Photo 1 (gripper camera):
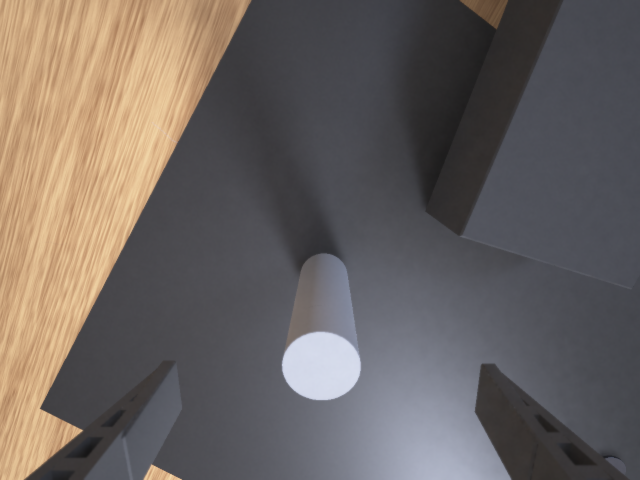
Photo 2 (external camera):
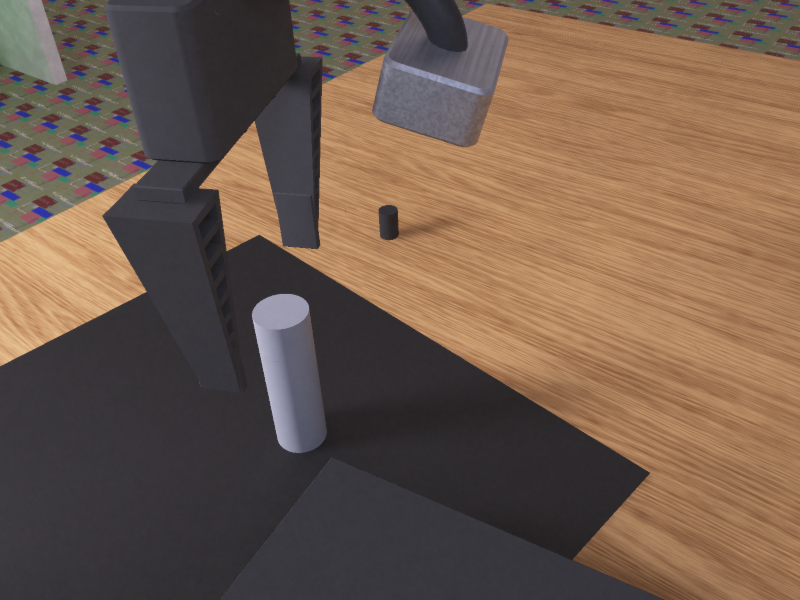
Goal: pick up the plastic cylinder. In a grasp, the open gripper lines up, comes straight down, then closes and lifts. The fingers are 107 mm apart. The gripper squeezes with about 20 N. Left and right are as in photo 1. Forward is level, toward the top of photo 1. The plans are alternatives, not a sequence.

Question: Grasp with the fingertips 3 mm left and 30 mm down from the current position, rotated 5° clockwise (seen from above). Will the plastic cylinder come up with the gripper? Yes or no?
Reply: Yes

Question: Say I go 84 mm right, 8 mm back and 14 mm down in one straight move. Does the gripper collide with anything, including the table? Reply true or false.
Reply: true

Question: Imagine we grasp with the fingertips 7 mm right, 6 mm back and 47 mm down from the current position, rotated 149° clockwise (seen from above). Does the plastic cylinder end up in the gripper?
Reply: Yes.

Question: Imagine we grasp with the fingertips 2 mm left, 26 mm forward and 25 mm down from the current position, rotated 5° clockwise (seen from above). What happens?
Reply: It slips out as the fingers close.

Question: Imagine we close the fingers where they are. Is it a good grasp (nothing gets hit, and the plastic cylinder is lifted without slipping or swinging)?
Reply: No

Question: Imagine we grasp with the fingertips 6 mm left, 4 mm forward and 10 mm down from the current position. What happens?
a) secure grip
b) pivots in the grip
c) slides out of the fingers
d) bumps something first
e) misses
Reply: a

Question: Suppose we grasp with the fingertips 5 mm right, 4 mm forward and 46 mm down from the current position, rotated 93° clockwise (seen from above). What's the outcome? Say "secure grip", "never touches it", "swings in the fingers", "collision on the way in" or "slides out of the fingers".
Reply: secure grip

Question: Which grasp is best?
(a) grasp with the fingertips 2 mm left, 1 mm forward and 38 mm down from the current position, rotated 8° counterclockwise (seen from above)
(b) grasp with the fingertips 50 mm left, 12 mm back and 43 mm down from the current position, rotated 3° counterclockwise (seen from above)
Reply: (a)
